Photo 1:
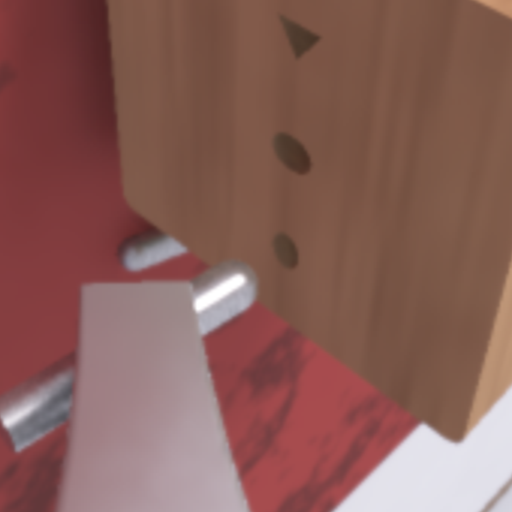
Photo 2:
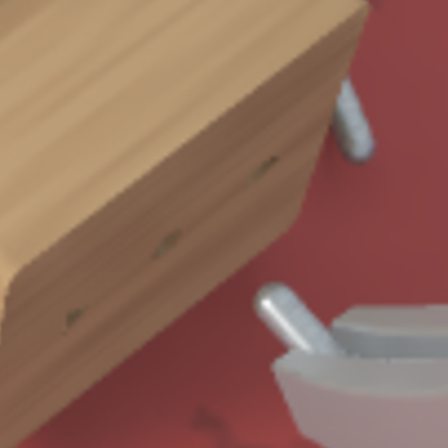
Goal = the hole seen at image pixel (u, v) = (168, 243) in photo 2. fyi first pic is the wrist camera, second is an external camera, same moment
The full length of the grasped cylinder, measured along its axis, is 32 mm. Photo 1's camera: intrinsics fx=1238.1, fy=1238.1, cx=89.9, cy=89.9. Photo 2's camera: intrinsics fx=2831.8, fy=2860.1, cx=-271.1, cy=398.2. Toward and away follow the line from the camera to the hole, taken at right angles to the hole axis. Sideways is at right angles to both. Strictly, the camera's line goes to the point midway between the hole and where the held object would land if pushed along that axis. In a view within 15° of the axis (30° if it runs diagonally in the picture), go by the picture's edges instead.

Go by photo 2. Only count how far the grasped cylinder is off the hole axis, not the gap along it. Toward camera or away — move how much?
6.5 mm away from the camera.
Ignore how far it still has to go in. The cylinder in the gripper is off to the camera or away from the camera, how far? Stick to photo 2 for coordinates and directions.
To the camera, 6.5 mm.
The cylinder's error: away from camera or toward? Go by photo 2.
Toward the camera.
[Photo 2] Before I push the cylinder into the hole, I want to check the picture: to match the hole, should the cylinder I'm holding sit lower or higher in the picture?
lower
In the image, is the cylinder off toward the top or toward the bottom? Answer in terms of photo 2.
Top
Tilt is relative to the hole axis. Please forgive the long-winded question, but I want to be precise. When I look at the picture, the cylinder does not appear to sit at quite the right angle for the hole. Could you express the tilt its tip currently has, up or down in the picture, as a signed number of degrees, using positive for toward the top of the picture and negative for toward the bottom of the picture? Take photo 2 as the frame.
+5°
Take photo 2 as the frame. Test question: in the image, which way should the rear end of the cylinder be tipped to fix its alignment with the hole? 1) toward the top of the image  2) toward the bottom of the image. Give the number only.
1
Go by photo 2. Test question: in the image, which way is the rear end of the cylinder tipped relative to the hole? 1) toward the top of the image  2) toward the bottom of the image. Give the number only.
2
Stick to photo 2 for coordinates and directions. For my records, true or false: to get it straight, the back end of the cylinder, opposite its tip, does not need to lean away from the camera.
True
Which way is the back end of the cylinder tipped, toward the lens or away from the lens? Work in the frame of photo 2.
Away from the lens
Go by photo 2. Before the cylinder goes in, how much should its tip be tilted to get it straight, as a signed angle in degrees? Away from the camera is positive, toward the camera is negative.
+9°
